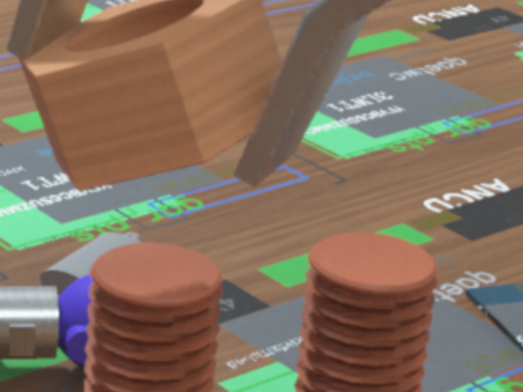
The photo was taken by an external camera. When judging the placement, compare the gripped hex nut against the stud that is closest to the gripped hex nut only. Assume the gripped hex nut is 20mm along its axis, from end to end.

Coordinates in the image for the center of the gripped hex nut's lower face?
(173, 136)
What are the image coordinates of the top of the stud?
(156, 269)
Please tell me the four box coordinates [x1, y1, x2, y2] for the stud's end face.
[95, 242, 217, 298]
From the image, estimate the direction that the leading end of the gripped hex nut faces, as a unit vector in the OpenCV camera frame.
[0.33, 0.91, 0.27]
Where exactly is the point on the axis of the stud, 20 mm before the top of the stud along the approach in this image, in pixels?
(163, 165)
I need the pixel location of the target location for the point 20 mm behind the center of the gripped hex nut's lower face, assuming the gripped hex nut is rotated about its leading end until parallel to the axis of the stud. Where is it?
(181, 23)
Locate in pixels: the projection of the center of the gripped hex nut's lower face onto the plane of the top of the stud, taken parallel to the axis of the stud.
(163, 279)
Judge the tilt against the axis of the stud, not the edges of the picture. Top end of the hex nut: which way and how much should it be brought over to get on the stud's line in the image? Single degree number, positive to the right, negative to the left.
22.3°
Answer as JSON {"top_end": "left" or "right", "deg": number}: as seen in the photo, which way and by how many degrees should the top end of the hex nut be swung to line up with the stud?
{"top_end": "right", "deg": 22.3}
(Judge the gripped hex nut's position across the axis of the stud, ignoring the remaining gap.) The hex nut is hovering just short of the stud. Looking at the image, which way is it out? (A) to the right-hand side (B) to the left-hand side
A
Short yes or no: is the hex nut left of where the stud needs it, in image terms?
No
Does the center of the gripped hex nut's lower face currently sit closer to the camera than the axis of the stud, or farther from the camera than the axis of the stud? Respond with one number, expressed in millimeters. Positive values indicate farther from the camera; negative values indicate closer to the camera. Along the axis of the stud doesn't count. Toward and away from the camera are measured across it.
-4
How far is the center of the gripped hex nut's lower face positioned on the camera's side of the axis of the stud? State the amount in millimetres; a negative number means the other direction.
4
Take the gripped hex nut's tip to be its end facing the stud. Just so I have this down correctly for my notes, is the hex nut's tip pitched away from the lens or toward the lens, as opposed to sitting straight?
Toward
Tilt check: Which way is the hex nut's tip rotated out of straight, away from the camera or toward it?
The tip is rotated 6.2° toward the camera.
